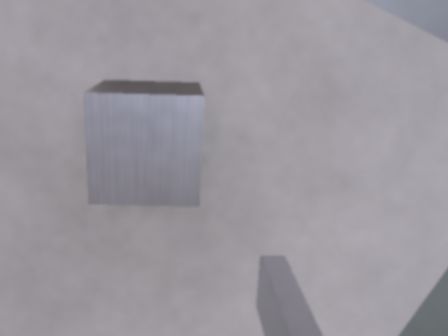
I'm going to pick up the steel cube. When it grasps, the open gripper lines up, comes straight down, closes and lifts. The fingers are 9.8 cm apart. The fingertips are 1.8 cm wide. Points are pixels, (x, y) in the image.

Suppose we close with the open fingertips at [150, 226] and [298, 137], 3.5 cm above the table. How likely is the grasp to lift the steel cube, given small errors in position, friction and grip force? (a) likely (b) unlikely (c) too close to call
b
